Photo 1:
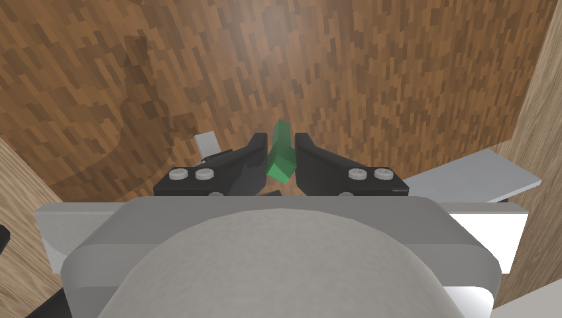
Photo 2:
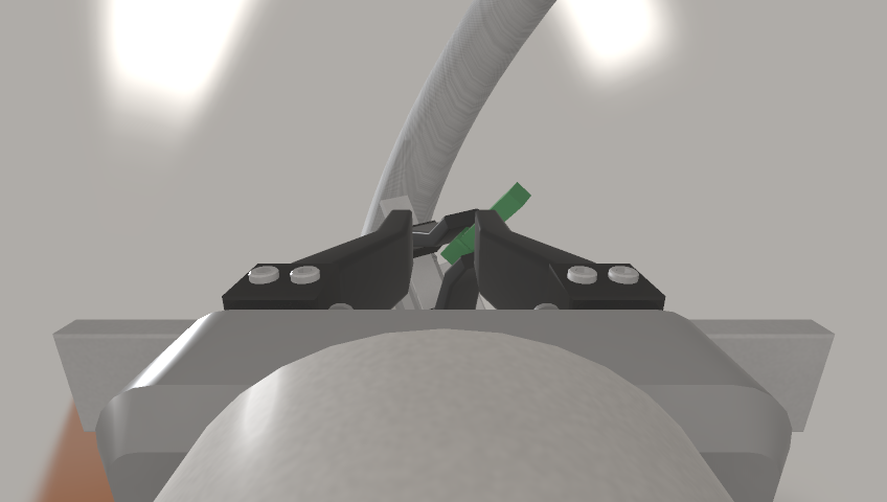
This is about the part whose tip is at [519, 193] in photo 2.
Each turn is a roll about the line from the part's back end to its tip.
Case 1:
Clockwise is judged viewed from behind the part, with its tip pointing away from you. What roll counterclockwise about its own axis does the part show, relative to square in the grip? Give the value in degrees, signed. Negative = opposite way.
-29
